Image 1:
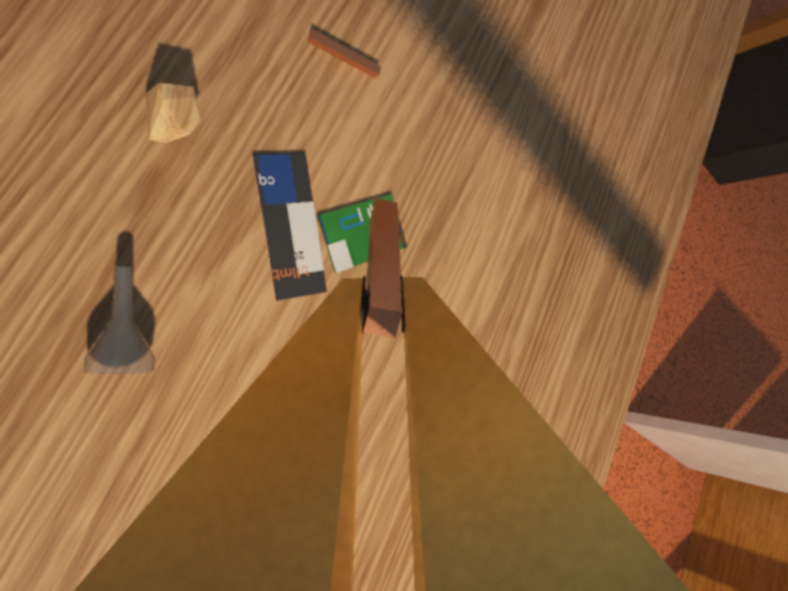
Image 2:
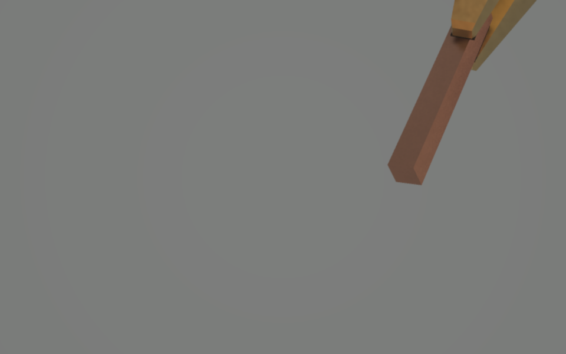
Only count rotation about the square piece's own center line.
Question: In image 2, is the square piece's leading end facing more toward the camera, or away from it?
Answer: Toward
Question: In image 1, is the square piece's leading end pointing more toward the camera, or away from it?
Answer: Away
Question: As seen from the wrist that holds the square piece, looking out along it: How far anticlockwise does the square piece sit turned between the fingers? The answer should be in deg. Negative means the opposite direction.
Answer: -13
